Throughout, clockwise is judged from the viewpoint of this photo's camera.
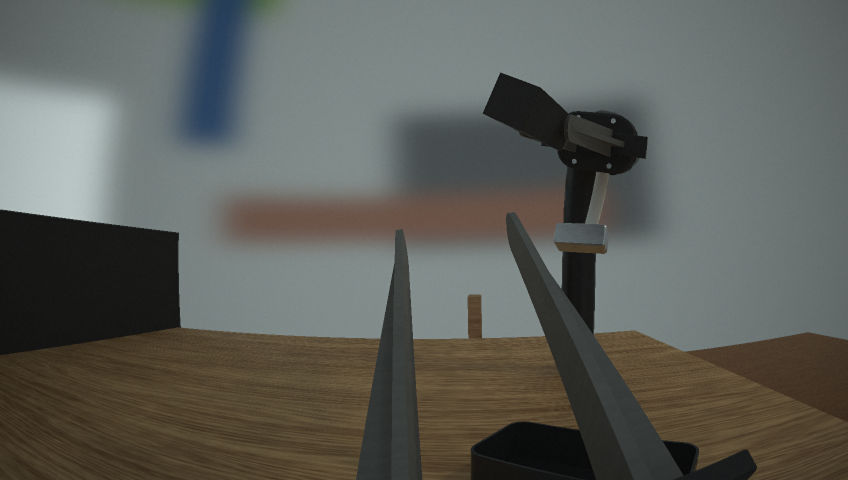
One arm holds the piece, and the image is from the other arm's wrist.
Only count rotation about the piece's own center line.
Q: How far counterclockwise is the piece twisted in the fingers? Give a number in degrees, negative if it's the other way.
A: -18
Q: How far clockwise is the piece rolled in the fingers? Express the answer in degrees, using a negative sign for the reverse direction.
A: 18
